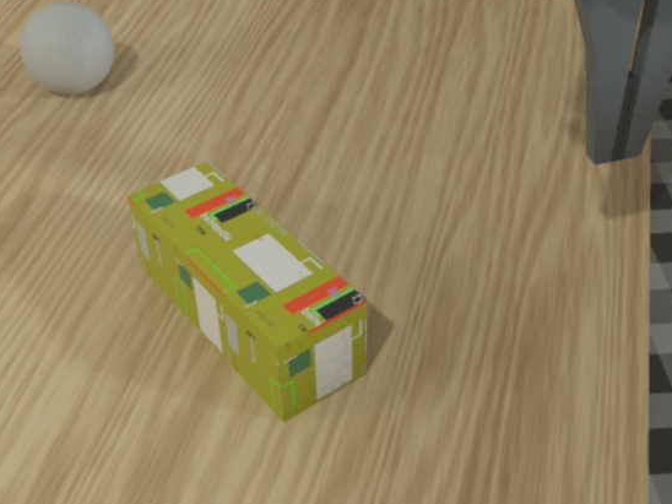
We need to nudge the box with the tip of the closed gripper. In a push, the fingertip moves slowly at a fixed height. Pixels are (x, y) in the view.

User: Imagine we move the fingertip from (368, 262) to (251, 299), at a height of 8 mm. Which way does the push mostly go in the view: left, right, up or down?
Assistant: left

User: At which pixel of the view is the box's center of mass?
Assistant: (243, 282)

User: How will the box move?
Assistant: It slides along with almost no turn.
